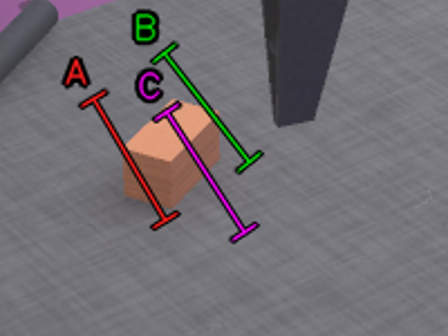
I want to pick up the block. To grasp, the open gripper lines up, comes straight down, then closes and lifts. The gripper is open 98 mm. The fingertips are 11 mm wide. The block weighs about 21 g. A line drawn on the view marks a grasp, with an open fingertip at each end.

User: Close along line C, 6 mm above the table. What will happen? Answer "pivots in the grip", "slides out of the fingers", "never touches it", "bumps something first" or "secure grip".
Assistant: secure grip
